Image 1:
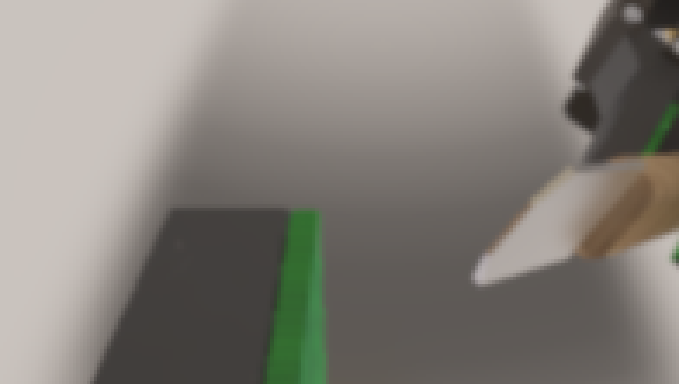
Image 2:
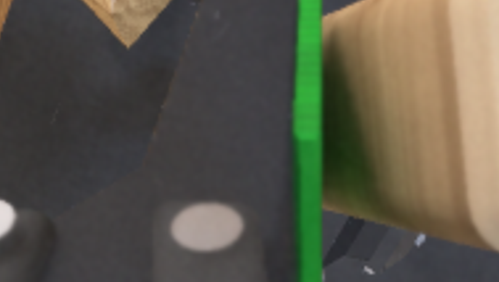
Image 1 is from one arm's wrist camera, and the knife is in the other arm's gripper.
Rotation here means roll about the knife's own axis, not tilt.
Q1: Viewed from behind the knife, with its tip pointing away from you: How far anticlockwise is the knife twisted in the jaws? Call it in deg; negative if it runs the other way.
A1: 6

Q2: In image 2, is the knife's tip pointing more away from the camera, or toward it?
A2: Away
